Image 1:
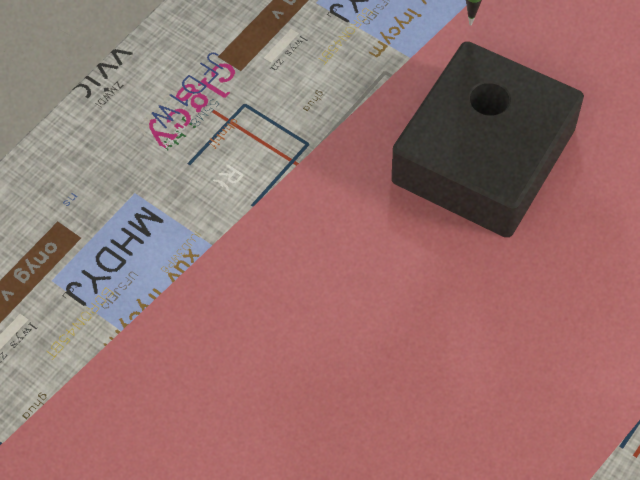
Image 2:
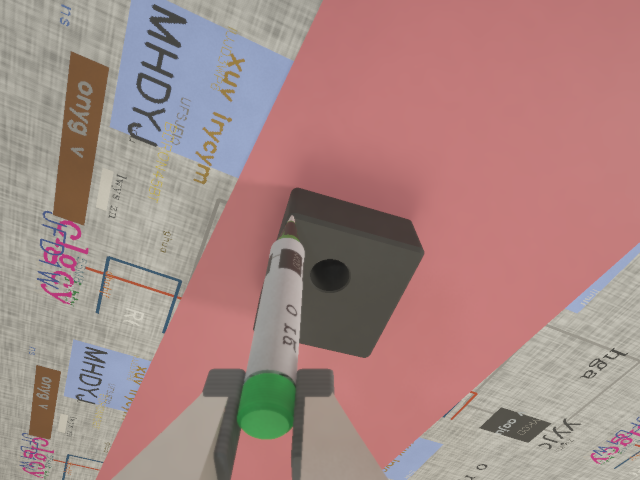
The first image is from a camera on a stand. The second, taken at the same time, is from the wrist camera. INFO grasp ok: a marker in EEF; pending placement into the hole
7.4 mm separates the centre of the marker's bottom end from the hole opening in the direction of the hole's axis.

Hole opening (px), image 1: (489, 98)
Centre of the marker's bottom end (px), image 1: (470, 24)
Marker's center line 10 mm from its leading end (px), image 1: (472, 11)
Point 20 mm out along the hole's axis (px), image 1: (493, 73)
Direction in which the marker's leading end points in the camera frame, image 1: [0.02, 0.49, 0.87]
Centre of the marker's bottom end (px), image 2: (292, 216)
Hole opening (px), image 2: (329, 276)
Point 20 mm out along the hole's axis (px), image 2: (330, 304)
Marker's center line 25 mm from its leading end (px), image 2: (287, 249)
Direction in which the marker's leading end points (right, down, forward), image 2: [0.00, -0.51, 0.86]
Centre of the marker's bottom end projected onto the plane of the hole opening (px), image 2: (293, 208)
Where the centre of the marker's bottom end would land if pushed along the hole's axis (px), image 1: (469, 34)
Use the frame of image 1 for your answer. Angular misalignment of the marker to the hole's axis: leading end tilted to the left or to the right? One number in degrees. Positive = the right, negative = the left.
0
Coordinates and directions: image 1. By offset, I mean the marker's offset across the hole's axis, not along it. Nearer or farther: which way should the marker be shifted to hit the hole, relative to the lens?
Nearer
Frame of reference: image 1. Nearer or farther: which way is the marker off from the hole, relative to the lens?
Farther
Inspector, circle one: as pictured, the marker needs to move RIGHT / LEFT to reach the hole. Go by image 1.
Right
